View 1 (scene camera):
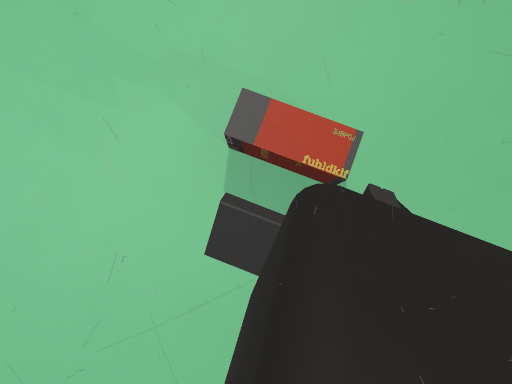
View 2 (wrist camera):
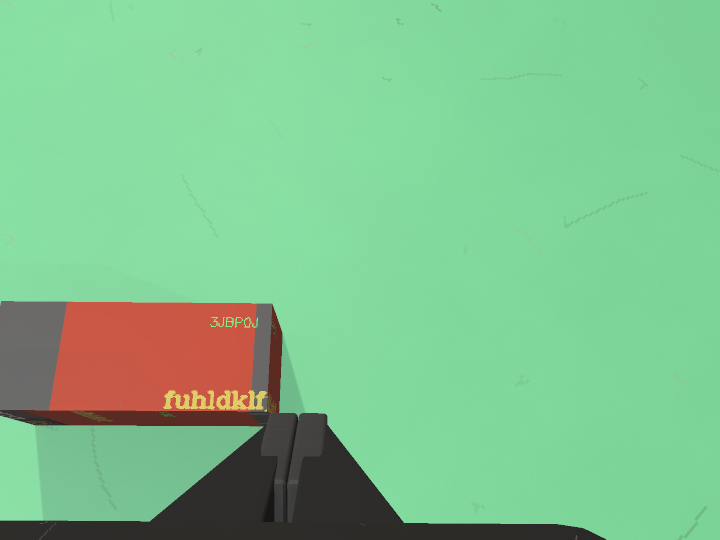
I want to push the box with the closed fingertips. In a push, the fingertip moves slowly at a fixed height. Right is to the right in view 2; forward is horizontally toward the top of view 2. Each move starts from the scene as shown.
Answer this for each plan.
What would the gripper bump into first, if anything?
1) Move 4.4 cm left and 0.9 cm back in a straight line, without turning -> Nothing
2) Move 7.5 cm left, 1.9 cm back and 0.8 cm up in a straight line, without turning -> Nothing
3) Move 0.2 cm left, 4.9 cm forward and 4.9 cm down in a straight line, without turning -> The box
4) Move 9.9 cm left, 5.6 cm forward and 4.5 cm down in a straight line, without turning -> The box
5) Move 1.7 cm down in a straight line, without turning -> Nothing
